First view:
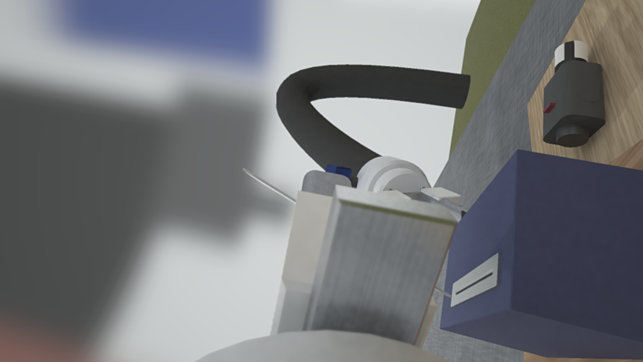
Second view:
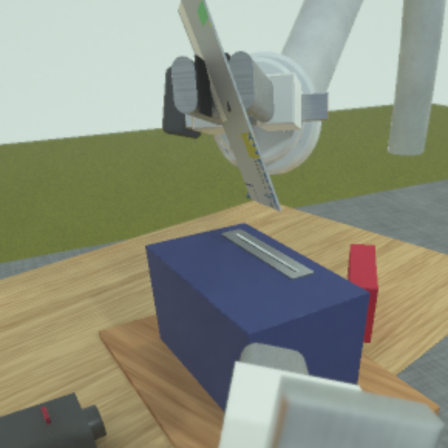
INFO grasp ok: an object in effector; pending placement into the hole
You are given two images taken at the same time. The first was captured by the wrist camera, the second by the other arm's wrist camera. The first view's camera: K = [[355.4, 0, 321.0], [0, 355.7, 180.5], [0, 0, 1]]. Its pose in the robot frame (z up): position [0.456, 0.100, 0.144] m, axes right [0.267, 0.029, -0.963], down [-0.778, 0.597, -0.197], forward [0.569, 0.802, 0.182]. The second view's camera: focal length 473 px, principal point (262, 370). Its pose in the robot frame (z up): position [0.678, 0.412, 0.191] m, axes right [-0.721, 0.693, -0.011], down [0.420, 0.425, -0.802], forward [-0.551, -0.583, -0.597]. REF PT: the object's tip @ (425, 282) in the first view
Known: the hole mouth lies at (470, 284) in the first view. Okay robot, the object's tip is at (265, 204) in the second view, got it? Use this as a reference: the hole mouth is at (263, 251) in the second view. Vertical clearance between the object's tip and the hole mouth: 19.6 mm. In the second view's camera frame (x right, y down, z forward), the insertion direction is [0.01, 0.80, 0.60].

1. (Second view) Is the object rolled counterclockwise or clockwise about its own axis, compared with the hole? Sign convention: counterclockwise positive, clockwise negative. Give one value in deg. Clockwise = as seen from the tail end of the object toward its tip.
-16
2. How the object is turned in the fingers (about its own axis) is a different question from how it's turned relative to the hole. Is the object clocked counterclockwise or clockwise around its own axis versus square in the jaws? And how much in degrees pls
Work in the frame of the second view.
24 degrees counterclockwise
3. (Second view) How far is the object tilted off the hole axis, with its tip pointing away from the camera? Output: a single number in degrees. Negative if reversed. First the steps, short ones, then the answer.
If it were straight, the object would be seen about 73° from end-on
It's seen about 79° from end-on
Its tail end leans 79 - 73 = 6° away from the camera, so its tip points towards the camera
Answer: -6
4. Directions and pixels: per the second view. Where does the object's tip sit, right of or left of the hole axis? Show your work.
Tip at (265, 204), hole at (263, 251)
Gap along the axis ≈ 19.6 mm
Pushed straight in, it lands at (265, 244)
Its miss has a component of 1.9 px right
Scale that way ≈ 2.03 px/mm
Offset = 1.9 / 2.03 = 0.9 mm
Answer: right
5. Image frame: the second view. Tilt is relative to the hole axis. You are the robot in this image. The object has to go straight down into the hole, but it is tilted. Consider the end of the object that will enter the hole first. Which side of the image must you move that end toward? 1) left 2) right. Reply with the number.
1
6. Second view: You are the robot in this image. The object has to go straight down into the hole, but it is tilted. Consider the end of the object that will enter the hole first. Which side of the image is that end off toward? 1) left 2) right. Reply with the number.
2
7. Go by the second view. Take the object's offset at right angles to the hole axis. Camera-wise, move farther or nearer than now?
Nearer
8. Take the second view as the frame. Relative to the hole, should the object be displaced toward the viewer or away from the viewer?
Toward the viewer
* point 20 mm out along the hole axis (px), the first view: (424, 273)
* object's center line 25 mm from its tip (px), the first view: (375, 251)
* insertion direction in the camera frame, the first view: [0.96, 0.20, -0.18]
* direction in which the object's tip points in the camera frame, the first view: [0.85, 0.52, -0.02]
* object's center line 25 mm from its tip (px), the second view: (244, 151)
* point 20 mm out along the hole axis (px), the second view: (263, 209)
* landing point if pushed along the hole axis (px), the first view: (473, 294)
